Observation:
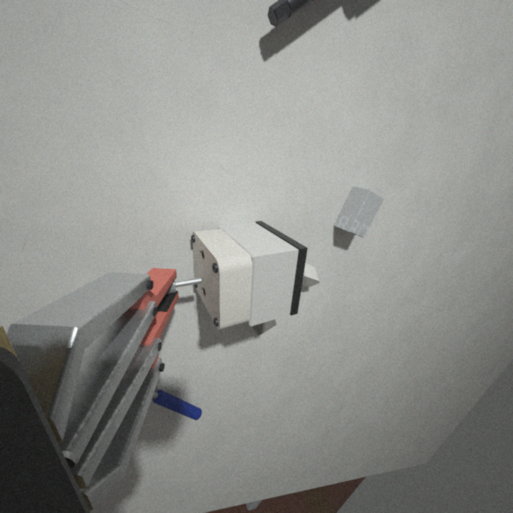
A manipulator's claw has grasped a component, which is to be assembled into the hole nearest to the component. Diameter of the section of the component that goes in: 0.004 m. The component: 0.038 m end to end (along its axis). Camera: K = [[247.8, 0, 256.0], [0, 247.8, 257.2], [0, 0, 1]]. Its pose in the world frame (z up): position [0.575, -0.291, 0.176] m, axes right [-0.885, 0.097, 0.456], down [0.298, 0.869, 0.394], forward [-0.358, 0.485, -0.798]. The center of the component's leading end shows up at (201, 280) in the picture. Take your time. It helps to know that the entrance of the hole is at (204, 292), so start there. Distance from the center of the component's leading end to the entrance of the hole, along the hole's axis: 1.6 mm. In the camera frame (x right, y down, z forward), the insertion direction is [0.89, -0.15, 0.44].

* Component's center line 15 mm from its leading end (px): (179, 283)
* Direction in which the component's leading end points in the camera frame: [0.91, -0.13, 0.40]
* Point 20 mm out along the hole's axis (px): (175, 298)
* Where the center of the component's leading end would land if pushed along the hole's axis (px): (203, 279)
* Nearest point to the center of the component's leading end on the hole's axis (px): (202, 292)
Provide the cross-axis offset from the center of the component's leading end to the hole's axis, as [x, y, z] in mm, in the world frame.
[1.7, 9.7, 0.2]
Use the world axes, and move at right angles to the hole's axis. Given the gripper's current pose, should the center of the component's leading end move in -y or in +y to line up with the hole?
+y
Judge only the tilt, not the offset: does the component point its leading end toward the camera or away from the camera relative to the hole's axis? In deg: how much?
Can't tell exactly from this view: probably between 31 deg toward and 7 deg away. A closer look or another angle would help.
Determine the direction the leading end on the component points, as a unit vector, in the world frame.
[-0.98, 0.17, 0.04]
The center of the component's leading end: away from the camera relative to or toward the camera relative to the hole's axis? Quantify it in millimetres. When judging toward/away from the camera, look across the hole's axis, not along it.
Can't tell exactly from this view: probably between 15 mm toward and 2 mm toward. I'd look again from closer, or from another side.
